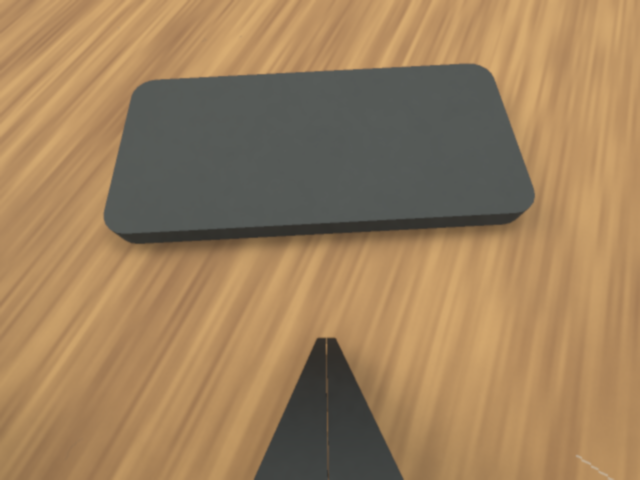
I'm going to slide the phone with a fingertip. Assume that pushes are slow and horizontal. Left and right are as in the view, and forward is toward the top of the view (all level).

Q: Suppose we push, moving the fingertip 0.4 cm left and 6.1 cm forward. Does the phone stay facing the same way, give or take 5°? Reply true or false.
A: true

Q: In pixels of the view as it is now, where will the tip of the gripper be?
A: [316, 179]

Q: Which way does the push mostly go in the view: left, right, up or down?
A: up

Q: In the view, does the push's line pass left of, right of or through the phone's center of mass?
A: Through it
